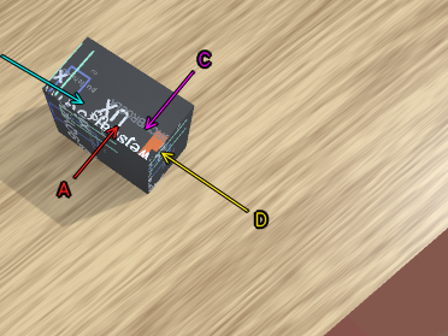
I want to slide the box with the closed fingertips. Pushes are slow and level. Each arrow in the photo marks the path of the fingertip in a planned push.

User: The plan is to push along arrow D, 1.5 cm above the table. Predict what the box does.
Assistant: It slides along with almost no turn.
